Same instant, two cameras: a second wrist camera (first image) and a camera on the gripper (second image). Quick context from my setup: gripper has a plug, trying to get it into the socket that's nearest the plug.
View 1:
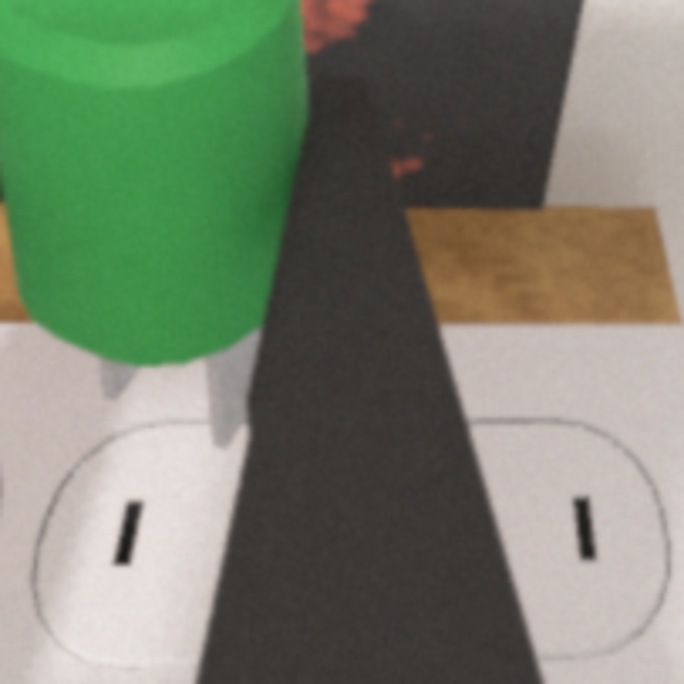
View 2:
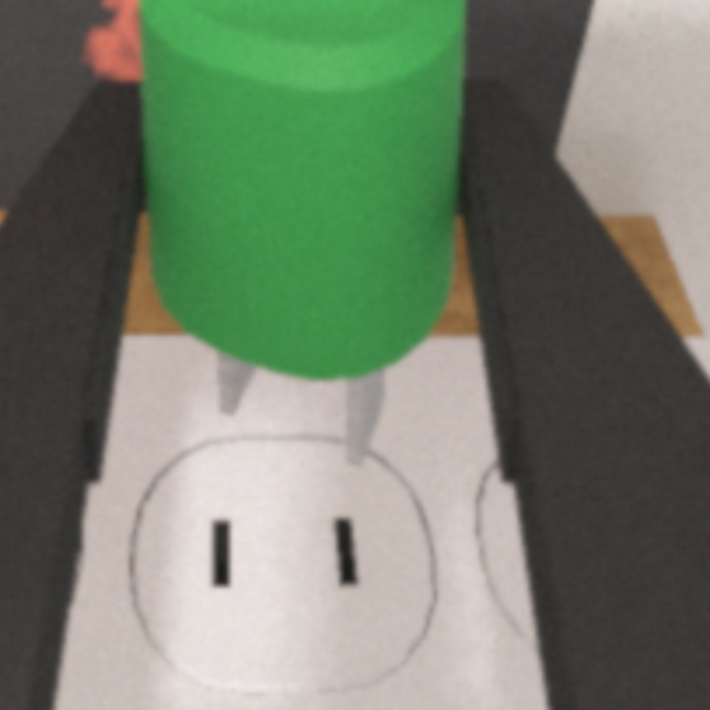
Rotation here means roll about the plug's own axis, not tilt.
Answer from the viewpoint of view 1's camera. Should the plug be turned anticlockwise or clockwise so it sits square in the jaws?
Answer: Anticlockwise
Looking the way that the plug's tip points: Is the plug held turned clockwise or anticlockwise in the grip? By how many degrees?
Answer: Clockwise, 22°
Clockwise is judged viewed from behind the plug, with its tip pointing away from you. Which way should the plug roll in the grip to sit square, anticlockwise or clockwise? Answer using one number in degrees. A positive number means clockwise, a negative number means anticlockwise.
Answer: -22
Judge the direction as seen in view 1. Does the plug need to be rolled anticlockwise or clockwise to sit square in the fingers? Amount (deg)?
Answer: Anticlockwise, 22°
